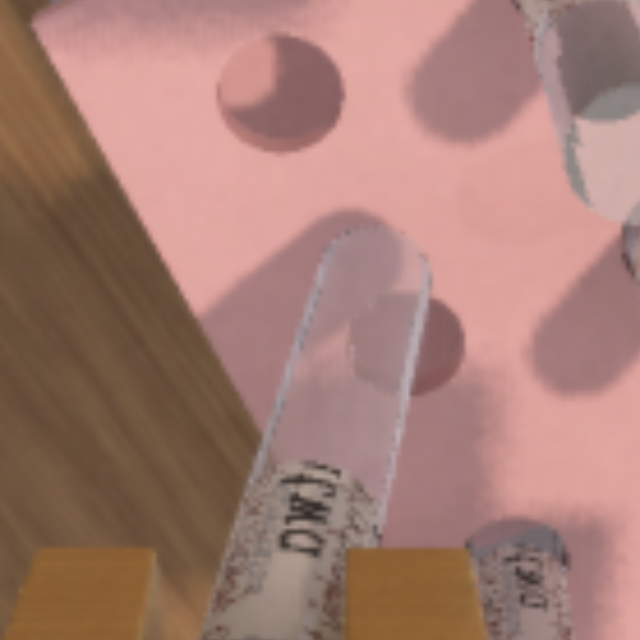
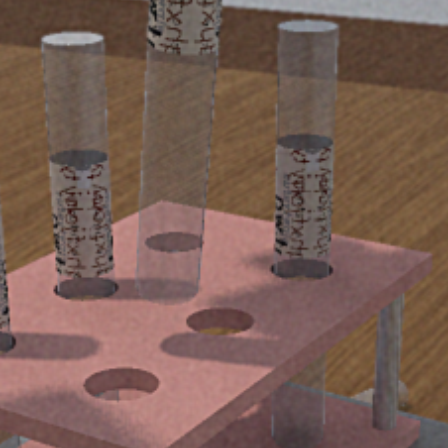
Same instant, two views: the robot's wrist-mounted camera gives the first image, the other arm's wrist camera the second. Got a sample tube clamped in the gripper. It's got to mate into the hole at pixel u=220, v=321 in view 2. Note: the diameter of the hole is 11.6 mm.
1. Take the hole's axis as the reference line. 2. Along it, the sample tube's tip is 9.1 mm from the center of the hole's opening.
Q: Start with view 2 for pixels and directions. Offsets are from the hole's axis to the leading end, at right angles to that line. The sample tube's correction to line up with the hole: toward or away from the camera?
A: Away

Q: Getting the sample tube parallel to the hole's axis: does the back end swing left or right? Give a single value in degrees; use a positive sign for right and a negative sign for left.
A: -4.7

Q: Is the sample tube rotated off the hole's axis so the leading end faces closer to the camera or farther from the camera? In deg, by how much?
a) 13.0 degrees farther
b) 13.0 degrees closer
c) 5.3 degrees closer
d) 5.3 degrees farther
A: d

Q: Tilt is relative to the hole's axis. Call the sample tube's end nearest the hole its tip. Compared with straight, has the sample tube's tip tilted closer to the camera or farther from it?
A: Farther from the camera.

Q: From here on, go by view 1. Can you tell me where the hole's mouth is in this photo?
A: (406, 344)

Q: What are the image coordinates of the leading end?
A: (376, 272)

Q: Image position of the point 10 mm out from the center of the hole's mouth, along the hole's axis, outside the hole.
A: (408, 394)

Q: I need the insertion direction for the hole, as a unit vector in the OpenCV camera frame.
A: [0.00, -0.62, 0.79]

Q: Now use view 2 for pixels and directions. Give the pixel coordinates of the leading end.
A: (166, 291)

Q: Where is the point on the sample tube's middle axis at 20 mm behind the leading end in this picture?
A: (174, 174)

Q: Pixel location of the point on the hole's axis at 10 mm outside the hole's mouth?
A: (220, 265)

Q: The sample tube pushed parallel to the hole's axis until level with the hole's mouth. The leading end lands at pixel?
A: (168, 343)

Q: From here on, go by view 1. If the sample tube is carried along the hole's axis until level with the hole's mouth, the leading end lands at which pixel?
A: (376, 231)

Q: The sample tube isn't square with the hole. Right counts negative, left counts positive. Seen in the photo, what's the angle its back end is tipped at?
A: 7.0°

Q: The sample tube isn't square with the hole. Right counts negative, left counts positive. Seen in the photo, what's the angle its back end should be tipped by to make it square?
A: -7.0°
